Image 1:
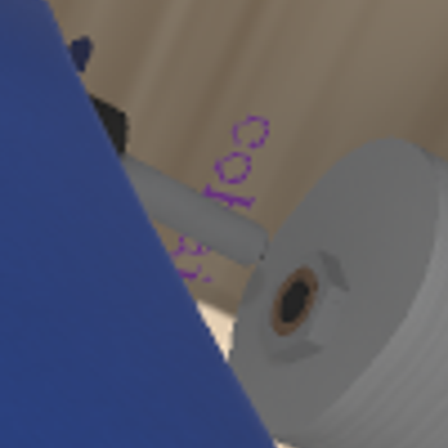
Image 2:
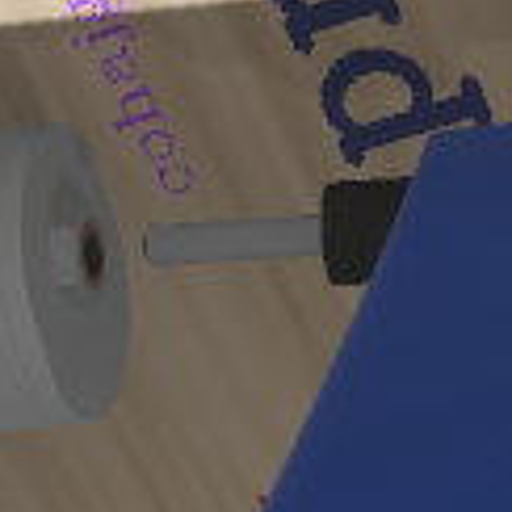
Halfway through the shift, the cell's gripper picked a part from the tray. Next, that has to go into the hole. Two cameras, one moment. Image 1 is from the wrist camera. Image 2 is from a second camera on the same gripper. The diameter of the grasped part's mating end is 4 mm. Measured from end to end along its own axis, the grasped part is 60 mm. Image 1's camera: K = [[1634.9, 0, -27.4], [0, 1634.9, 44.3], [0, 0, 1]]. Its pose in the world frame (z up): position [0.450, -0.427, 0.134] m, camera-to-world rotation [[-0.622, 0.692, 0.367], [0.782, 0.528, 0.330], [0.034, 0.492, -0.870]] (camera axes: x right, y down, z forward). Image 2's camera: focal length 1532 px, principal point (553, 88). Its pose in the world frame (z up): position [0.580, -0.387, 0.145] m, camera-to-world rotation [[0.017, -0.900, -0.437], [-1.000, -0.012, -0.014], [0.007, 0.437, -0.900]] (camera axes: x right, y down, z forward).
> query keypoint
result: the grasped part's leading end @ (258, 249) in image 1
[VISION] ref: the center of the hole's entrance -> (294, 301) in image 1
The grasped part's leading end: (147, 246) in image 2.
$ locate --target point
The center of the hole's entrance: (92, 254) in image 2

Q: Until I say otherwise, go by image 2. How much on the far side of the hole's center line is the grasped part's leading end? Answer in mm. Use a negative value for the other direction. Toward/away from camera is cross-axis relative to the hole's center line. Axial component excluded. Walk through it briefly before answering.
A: Image 2: tip at (147, 246), hole at (92, 254)
Image 1: tip at (258, 249), hole at (294, 301)
Let g be the gap along the axis, d the offset away from image 2's camera, and s the offset downward in image 2
s ≈ -0.2 mm
In image 2 it looks 5.2 mm out along the axis: 0.94 g + 0.34 d = 5.2
In image 1 it looks -2.8 mm across the axis (down is positive): -0.85 d - 0.52 s = -2.8
Solving: g = 4.3 mm, d = 3.4 mm
Final answer: 3.4
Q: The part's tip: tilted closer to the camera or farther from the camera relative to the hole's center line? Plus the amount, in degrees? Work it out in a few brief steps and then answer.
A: If it were straight, the part would be seen about 72° from end-on
It's seen about 73° from end-on
Its tail end leans 73 - 72 = 1° farther from the camera, so its tip points closer to the camera
Final answer: 1° closer
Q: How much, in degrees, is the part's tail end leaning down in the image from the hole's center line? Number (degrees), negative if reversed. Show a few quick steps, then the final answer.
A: Tip at (147, 246)
20 mm back along its center line: (351, 232)
If it were straight, that would be at (350, 223)
The difference has a component of 9.0 px down in the image
At about 10.39 px/mm, that's 9.0 / 10.39 = 0.9 mm
Its tail end leans asin(0.9 / 20) = 3° that way, so its tip points up in the image
Final answer: 3
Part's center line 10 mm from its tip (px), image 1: (168, 201)
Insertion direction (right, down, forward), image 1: [0.86, 0.43, 0.28]
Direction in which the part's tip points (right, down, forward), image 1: [0.84, 0.45, 0.30]
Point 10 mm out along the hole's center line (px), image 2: (195, 242)
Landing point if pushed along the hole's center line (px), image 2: (104, 250)
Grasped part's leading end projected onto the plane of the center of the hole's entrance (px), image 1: (297, 267)
